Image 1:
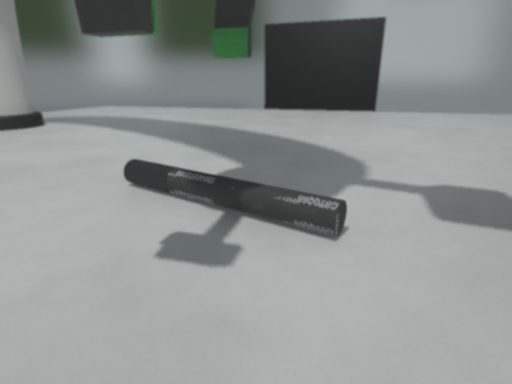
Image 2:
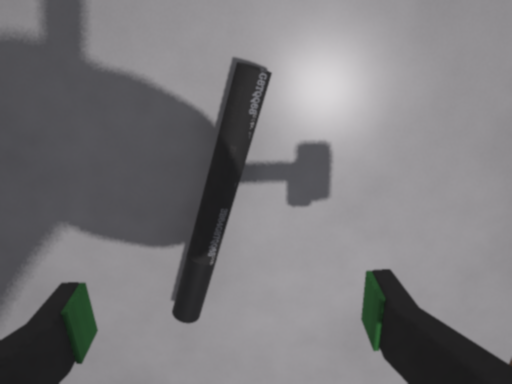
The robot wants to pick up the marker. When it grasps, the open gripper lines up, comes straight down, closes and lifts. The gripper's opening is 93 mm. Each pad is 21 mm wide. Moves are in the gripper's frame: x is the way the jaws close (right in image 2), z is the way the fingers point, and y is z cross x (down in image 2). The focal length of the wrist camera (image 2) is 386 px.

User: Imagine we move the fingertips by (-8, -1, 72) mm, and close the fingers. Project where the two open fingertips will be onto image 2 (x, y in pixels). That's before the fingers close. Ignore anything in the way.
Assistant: (126, 212) and (308, 205)

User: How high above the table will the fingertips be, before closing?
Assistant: 5 mm

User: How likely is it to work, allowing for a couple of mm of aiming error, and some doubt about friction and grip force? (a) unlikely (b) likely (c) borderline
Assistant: b
